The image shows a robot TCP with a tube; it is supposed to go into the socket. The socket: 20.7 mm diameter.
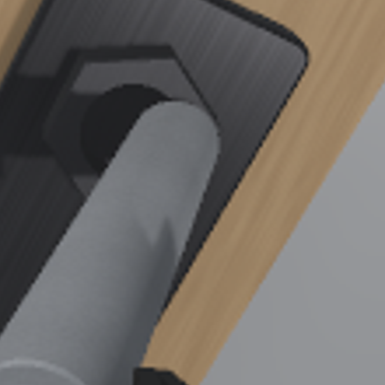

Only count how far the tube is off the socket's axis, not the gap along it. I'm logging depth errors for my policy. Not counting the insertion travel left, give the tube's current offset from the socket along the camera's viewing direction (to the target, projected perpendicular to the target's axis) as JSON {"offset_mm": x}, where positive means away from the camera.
{"offset_mm": 3}
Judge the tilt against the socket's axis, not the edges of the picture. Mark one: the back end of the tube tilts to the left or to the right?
left
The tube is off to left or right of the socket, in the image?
Right
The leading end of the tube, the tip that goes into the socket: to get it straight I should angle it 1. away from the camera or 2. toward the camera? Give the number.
2
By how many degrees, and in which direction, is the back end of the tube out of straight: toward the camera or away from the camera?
4°, toward the camera
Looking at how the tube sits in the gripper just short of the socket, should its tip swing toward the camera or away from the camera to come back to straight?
Its tip should swing 4° toward the camera.
